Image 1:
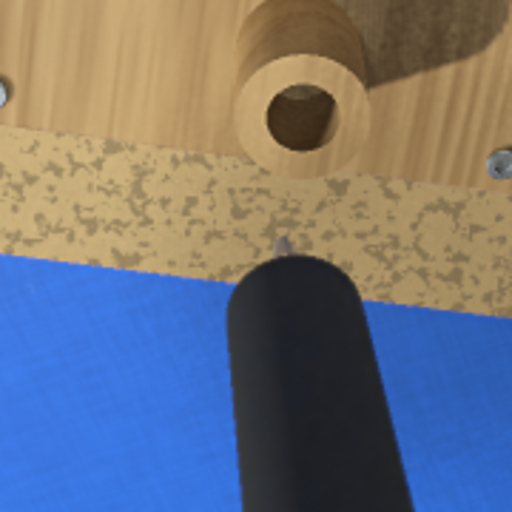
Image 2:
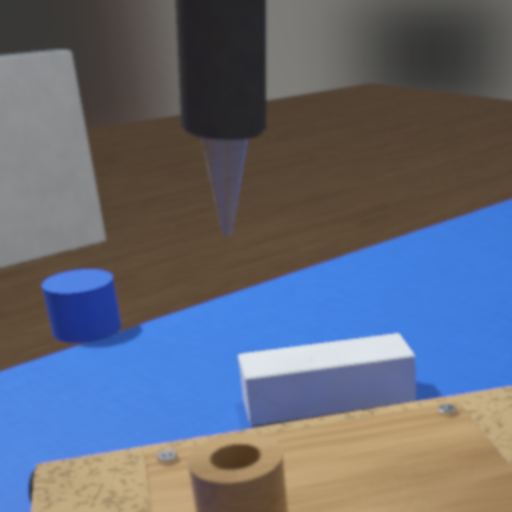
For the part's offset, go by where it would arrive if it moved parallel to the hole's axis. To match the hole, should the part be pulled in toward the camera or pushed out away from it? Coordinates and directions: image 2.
Pulled in
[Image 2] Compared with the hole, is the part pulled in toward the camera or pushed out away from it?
Pushed out
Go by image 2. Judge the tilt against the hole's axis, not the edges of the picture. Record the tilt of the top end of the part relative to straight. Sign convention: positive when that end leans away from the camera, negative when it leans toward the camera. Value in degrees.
-1.6°
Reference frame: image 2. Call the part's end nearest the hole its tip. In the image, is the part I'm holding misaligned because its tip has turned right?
No
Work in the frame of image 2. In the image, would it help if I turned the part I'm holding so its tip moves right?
Yes
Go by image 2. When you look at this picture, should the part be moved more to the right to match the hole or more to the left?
left
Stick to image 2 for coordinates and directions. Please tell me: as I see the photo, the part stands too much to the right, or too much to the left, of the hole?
Too much to the right
